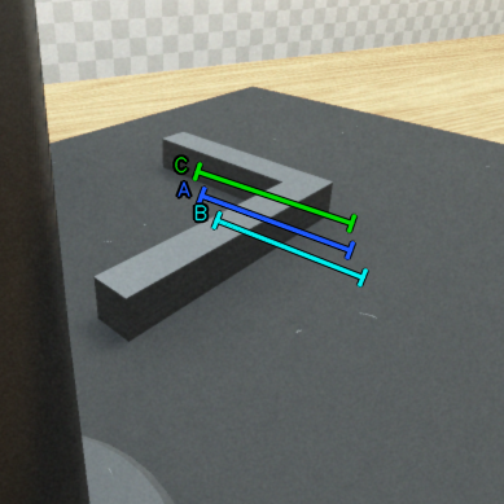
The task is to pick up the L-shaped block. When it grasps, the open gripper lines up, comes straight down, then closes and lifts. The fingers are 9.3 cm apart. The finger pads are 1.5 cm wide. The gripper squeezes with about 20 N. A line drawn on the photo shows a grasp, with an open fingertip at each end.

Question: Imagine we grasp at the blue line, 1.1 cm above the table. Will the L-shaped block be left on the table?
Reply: No.
